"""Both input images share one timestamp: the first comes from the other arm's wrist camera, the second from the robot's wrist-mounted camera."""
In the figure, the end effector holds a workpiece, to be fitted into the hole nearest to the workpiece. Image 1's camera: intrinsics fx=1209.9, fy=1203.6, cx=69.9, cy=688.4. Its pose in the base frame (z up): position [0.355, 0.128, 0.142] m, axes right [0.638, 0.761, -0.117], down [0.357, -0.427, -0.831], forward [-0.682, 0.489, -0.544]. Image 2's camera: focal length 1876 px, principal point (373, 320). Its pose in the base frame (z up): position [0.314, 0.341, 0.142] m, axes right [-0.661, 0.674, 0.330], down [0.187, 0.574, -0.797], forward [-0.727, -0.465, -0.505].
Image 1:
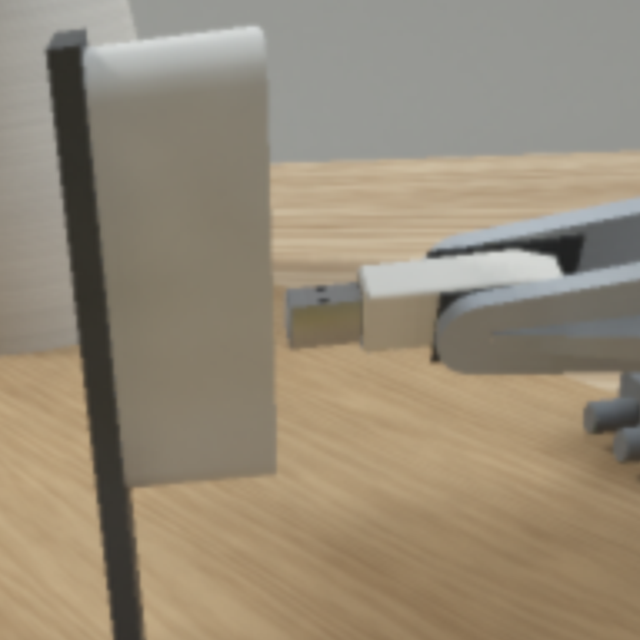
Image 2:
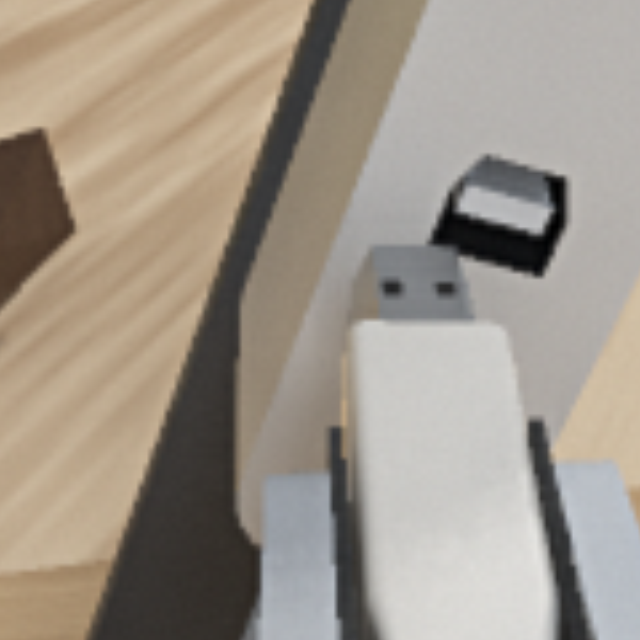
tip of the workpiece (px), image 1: (287, 317)
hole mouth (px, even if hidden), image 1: (266, 274)
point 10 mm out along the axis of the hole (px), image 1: (327, 267)
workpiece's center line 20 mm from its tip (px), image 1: (409, 305)
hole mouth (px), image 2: (505, 215)
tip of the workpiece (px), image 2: (409, 289)
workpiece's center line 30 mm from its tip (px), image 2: (444, 576)
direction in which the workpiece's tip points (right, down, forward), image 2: [-0.05, -0.55, 0.83]
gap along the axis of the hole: 2.7 mm
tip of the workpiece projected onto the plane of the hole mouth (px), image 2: (406, 268)
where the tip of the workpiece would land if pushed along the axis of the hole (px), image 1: (270, 319)
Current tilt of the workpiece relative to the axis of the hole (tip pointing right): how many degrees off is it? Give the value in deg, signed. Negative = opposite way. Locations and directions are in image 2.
0
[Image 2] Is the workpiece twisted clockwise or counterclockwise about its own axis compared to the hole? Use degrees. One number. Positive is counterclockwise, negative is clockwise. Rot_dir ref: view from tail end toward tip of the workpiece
+16
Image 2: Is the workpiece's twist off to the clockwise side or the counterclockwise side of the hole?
counterclockwise
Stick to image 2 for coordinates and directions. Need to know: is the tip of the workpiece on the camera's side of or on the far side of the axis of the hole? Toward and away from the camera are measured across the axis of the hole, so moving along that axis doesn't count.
far side
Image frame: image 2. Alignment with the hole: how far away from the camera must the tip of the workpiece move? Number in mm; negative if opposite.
-2.9
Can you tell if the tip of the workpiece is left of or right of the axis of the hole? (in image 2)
left
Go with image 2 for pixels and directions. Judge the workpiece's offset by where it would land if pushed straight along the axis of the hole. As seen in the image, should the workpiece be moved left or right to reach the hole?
Right
